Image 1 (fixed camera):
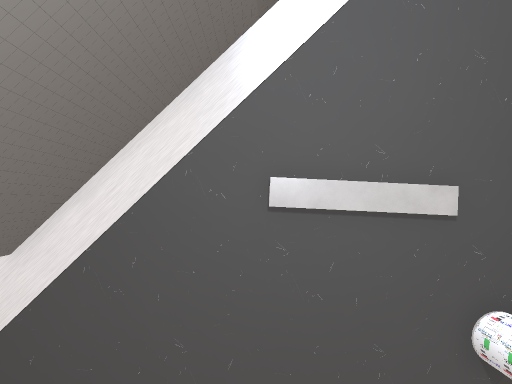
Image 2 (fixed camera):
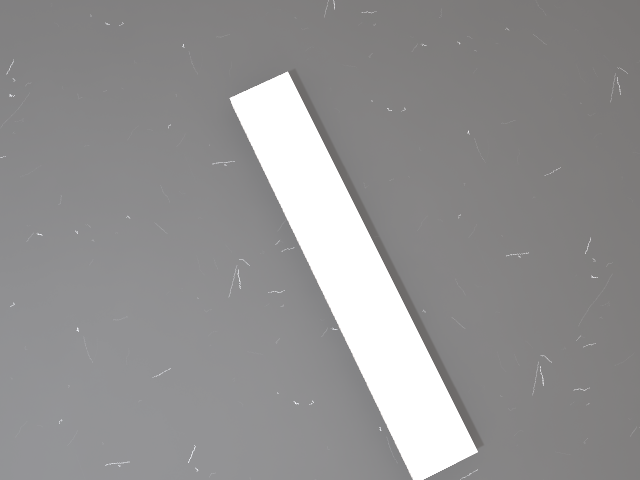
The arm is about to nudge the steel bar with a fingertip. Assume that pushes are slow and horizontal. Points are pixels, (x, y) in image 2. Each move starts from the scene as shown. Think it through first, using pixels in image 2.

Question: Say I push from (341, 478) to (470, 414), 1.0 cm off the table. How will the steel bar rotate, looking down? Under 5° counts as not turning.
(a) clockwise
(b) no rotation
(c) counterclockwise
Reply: Center of mass: (348, 269)
Looking along the push, its line passes 10.9 cm right of the center of mass.
Pushing on the right turns it counterclockwise.
Answer: c

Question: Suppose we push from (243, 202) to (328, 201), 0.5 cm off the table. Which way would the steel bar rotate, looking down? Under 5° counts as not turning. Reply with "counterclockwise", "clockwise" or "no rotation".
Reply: Center of mass: (348, 269)
Looking along the push, its line passes 4.4 cm left of the center of mass.
Pushing on the left turns it clockwise.
Answer: clockwise

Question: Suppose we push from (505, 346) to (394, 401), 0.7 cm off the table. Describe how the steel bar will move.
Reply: Center of mass: (348, 269)
Looking along the push, its line passes 8.3 cm left of the center of mass.
Pushing on the left turns it clockwise.
Answer: It slides, and turns clockwise by about 15° (seen from above).

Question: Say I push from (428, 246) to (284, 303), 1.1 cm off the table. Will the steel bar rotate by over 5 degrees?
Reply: Center of mass: (348, 269)
Looking along the push, its line passes 0.5 cm left of the center of mass.
Pushing on the left turns it clockwise.
Answer: Yes.

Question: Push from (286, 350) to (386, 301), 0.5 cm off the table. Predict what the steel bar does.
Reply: Center of mass: (348, 269)
Looking along the push, its line passes 2.8 cm right of the center of mass.
Pushing on the right turns it counterclockwise.
Answer: It slides, and turns counterclockwise by about 15° (seen from above).
